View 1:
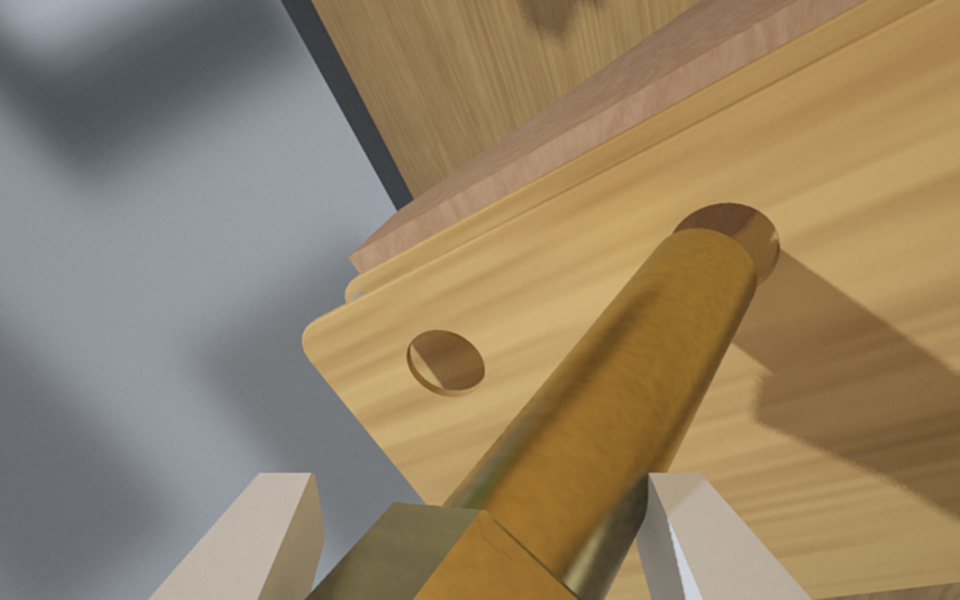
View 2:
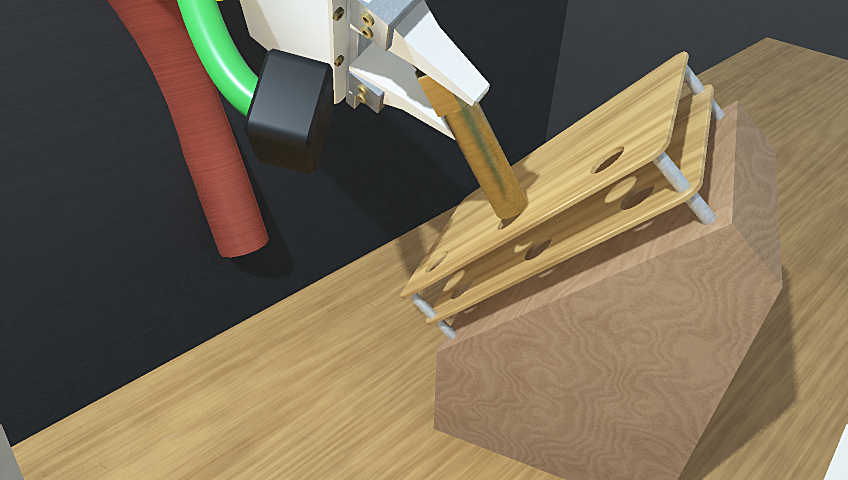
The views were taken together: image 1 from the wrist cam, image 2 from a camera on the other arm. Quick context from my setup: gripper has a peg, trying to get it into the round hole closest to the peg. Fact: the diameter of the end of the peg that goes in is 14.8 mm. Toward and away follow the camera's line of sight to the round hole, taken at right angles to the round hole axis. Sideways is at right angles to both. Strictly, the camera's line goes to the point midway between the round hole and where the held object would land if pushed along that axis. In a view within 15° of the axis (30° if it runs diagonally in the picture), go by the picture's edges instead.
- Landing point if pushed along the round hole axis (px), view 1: (698, 265)
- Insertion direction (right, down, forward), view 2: [0.68, 0.71, 0.20]
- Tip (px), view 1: (700, 276)
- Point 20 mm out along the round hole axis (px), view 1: (741, 324)
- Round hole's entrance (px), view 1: (721, 253)
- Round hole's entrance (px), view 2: (510, 217)
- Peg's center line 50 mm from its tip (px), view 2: (461, 110)
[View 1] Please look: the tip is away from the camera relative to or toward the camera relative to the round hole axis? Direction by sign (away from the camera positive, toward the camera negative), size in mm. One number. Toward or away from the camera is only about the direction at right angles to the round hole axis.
1.2
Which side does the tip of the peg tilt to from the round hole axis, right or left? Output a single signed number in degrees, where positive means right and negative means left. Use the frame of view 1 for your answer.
21
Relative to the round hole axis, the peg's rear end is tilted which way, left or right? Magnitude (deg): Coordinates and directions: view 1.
Left, 21°
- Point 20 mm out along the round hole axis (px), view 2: (480, 184)
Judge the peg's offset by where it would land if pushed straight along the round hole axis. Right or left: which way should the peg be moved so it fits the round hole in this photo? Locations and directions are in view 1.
right
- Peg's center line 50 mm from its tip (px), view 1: (520, 551)
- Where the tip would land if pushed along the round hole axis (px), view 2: (516, 213)
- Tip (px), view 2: (511, 207)
